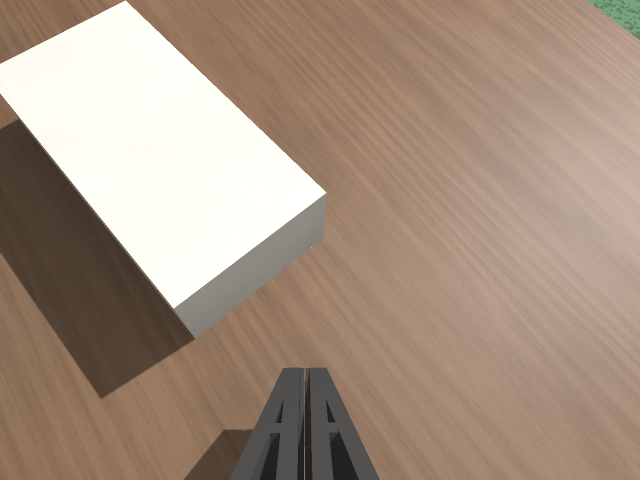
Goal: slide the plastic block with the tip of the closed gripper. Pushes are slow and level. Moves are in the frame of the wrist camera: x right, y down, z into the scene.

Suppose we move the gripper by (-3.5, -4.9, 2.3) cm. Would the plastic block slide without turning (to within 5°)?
Yes.

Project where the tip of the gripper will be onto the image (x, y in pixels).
(185, 198)

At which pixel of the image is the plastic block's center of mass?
(157, 157)

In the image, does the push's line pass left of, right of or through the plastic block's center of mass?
Through it

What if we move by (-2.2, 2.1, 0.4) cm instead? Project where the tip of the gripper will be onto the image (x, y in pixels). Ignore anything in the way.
(217, 471)

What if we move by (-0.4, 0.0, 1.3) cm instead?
(291, 378)
